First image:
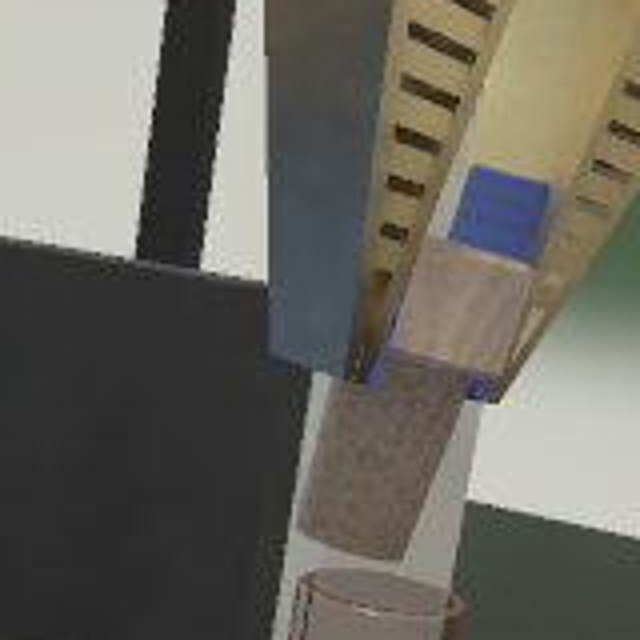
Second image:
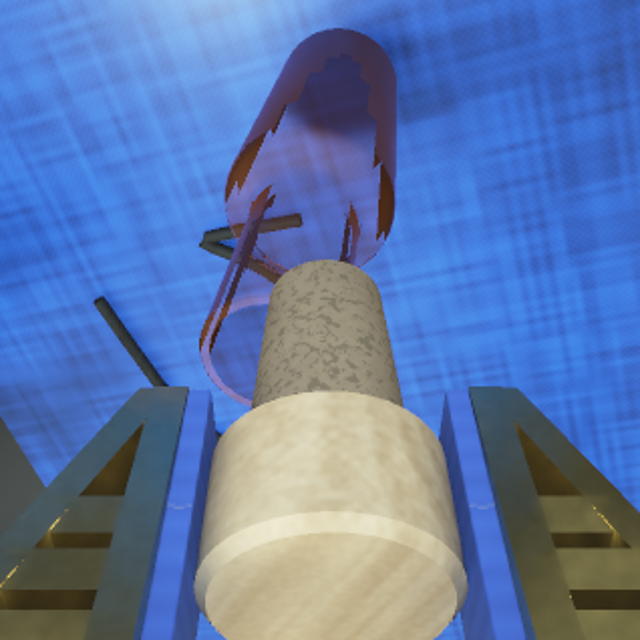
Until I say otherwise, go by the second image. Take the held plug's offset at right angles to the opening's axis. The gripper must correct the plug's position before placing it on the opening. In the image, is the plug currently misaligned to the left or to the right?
To the right

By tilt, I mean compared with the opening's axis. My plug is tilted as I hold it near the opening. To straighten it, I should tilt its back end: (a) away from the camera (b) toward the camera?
b

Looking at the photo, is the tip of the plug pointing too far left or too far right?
It's pointing too far left.

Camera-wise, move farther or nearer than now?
Farther

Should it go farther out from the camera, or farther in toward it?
Farther out from the camera, 11.4 mm.

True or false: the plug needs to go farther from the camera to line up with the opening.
True
